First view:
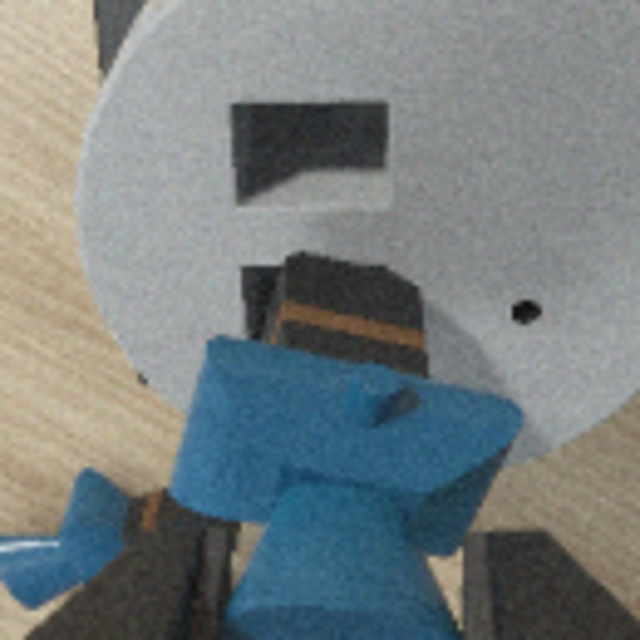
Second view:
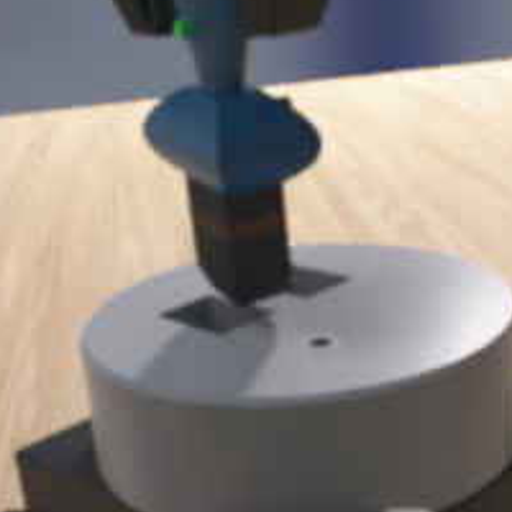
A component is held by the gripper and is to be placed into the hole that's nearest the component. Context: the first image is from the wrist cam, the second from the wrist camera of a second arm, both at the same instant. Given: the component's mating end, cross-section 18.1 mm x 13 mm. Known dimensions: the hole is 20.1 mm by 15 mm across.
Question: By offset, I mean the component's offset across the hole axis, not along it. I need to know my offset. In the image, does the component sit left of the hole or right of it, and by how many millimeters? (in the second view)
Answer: Right of it, 7 mm
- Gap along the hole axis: 3 mm
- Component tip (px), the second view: (246, 291)
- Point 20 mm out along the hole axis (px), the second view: (204, 219)
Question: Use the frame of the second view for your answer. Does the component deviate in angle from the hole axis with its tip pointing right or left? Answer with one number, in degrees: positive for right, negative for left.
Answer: +1
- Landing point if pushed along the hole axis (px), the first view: (339, 275)
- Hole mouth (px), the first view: (316, 312)
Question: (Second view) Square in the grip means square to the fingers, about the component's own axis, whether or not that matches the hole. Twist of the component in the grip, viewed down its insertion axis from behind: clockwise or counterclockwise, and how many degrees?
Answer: Clockwise 17°
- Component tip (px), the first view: (338, 288)
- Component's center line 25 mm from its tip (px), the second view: (232, 175)
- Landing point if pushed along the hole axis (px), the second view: (247, 307)
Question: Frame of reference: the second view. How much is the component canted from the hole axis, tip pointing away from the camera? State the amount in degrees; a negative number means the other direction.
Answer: +3
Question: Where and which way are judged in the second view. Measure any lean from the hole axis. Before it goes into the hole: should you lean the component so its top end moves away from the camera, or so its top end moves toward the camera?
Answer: away
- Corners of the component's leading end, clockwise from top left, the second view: (213, 288), (252, 277), (280, 295), (240, 307)
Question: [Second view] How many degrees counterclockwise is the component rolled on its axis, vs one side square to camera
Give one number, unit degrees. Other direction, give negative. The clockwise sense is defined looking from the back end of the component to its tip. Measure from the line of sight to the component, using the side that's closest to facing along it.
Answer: +24
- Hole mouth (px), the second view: (215, 313)
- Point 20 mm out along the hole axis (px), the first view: (310, 398)
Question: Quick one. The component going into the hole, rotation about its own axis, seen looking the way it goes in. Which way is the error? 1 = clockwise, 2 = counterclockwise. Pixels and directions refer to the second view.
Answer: 1
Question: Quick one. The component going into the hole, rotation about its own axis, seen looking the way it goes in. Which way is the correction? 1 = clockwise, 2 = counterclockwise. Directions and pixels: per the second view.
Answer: 2
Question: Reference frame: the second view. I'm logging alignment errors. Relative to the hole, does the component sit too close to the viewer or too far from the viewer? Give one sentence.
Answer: It sits too far from the viewer.
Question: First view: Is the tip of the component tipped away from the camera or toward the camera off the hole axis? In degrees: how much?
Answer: Toward, 3°
